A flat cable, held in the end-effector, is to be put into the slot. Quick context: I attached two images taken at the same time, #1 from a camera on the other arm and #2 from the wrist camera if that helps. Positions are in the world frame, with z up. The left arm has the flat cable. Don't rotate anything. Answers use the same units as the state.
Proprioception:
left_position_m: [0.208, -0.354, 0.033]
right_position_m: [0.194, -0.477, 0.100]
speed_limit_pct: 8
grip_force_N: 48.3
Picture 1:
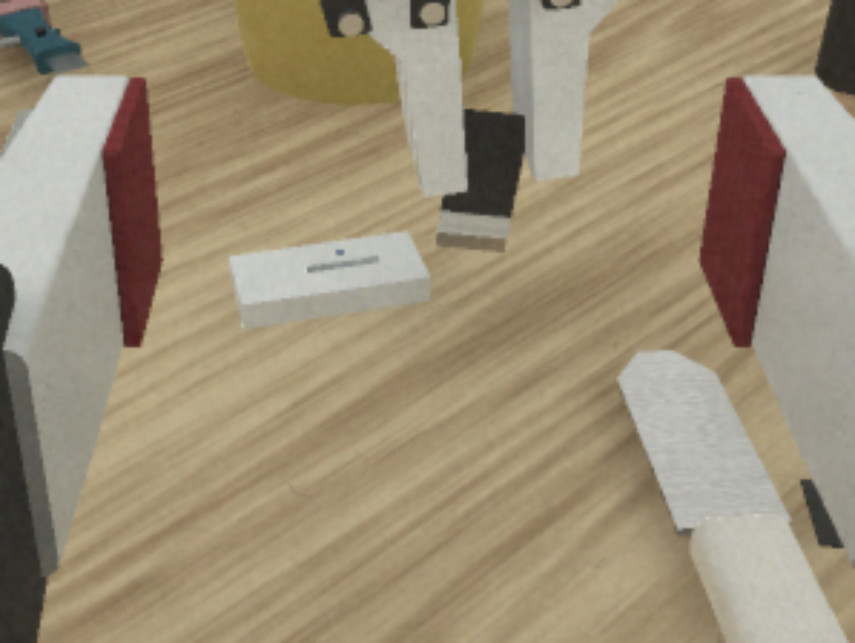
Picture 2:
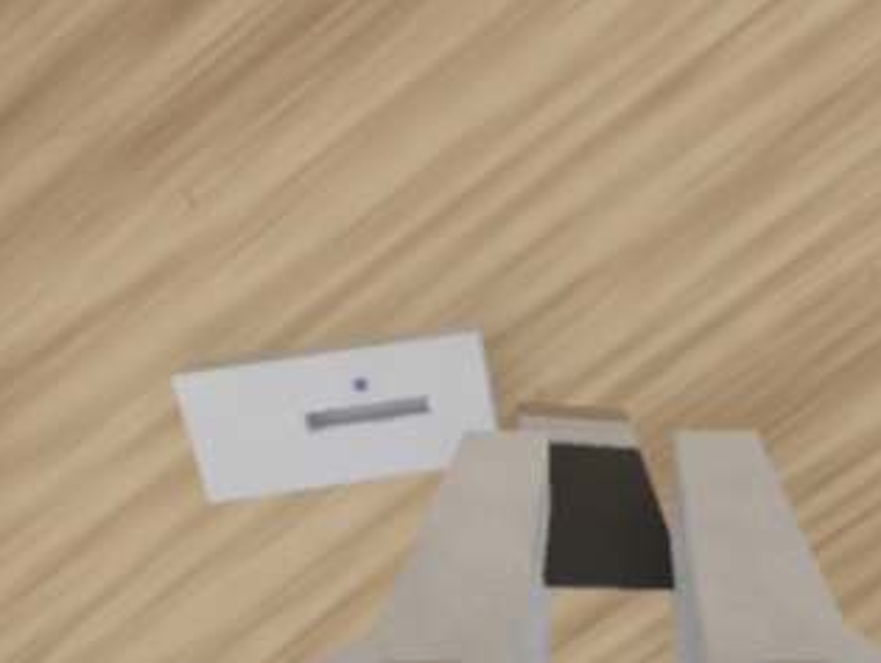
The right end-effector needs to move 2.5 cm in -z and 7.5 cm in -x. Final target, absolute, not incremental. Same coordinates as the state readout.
[0.119, -0.477, 0.075]
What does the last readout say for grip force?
48.3 N
